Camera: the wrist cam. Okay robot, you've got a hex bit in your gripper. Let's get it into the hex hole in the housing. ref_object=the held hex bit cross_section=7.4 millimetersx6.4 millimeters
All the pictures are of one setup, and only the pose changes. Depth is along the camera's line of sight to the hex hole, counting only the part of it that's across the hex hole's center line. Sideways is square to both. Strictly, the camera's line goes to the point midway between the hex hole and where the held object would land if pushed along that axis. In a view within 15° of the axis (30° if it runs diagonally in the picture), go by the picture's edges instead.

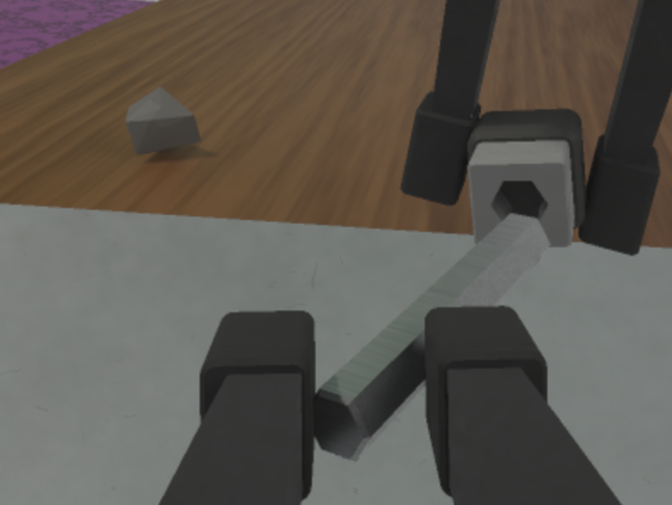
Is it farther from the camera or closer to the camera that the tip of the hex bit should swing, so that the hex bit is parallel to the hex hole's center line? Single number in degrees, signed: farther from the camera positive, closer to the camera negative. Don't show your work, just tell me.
6
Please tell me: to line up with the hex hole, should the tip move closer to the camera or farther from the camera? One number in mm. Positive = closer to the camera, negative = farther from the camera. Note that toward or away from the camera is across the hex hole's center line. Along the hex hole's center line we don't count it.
0.0
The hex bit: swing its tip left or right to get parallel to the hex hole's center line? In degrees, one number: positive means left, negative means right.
16
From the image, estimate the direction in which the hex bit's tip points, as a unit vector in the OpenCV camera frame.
[0.51, -0.18, 0.84]

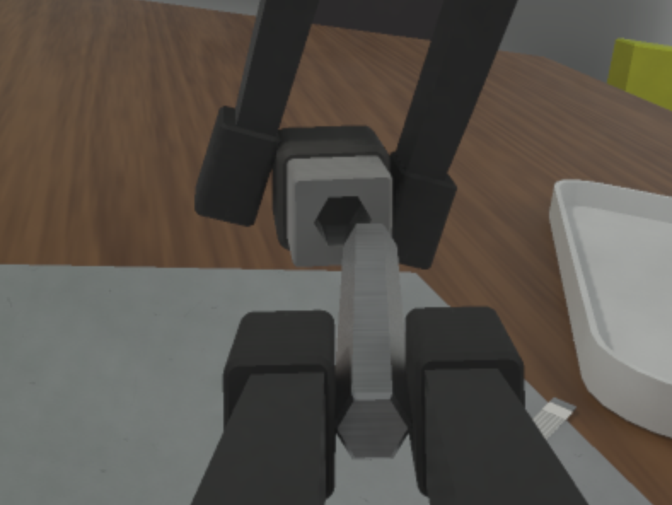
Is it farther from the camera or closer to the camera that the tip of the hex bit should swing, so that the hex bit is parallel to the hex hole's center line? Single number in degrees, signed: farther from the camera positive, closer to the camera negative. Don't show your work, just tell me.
-4
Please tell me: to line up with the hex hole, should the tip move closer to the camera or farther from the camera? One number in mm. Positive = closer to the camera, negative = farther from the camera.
3.6
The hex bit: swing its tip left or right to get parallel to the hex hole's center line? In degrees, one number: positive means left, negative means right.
8
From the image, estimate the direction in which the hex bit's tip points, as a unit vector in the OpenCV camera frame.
[0.00, -0.11, 0.99]
